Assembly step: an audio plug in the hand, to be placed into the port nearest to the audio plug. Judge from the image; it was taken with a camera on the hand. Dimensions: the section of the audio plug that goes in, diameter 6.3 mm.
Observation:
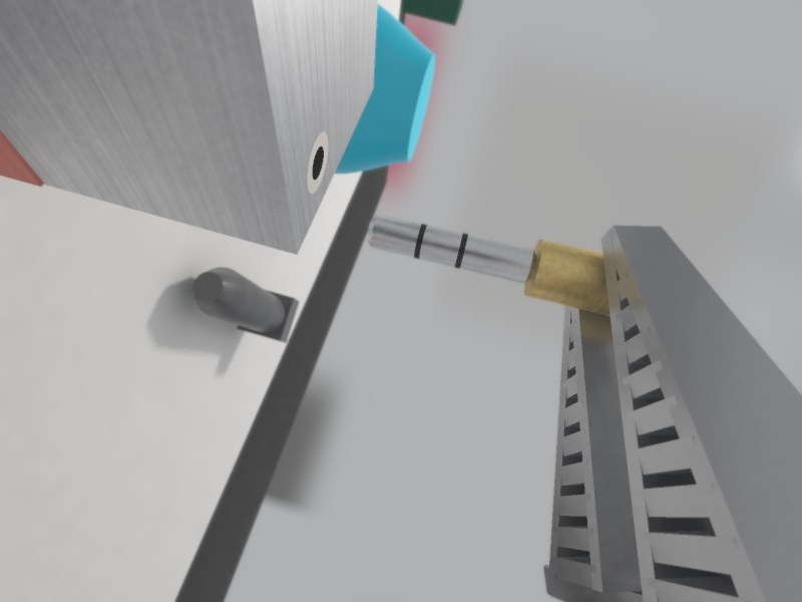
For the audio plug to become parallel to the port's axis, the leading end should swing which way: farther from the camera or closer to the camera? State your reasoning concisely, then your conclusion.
Leading end at [370, 229]
30 mm back along its center line: [533, 267]
If it were straight, that would be at [529, 273]
The difference has a component of 1.6 px closer to the camera
At about 1.21 px/mm, that's 1.6 / 1.21 = 1.3 mm
Its rear end leans asin(1.3 / 30) = 2° that way, so its leading end points farther from the camera
=> Closer
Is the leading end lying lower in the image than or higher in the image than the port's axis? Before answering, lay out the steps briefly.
Leading end at [370, 229], port at [317, 163]
Gap along the axis ≈ 16.0 mm
Pushed straight in, it lands at [287, 207]
Its miss has a component of 50.0 px down in the image
Scale that way ≈ 5.19 px/mm
Offset = 50.0 / 5.19 = 9.6 mm
=> Lower
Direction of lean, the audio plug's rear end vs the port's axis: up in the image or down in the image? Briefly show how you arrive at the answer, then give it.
Leading end at [370, 229]
30 mm back along its center line: [533, 267]
If it were straight, that would be at [529, 273]
The difference has a component of 6.8 px up in the image
At about 5.64 px/mm, that's 6.8 / 5.64 = 1.2 mm
Its rear end leans asin(1.2 / 30) = 2° that way, so its leading end points down in the image
=> Up
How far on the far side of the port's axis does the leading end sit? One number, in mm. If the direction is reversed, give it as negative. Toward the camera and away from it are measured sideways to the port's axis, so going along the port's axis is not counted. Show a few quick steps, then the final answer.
Leading end at [370, 229], port at [317, 163]
Gap along the axis ≈ 16.0 mm
Pushed straight in, it lands at [287, 207]
Its miss has a component of 20.3 px closer to the camera
Scale that way ≈ 1.54 px/mm
Offset = 20.3 / 1.54 = 13.2 mm
=> -13.2
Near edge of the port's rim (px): [313, 161]
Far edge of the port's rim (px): [322, 165]
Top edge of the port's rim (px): [321, 146]
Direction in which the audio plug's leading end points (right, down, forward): [-0.97, -0.24, 0.09]
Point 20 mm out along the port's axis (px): [410, 188]
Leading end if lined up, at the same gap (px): [391, 183]
